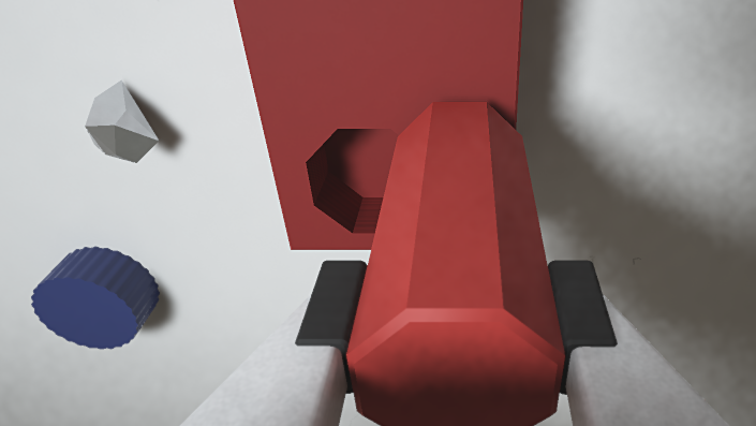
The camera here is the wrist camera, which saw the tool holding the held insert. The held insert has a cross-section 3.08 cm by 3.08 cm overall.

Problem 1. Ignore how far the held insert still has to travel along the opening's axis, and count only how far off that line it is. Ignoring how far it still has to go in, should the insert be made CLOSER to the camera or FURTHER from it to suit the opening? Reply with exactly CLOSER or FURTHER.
FURTHER
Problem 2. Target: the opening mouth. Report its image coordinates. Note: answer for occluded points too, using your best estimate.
(370, 184)
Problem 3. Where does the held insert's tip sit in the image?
(460, 156)
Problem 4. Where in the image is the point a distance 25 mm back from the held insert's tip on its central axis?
(459, 211)
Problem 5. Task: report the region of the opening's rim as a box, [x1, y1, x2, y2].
[307, 128, 431, 233]
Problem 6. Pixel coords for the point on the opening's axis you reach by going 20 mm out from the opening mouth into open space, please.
(358, 227)
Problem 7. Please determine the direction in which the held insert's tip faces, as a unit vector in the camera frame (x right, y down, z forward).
[0.01, -0.56, 0.83]
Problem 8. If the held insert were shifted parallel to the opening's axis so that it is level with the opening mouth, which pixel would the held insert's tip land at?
(460, 151)
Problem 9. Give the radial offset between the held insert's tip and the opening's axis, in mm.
26.3
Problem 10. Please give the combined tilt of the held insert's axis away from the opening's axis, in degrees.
0
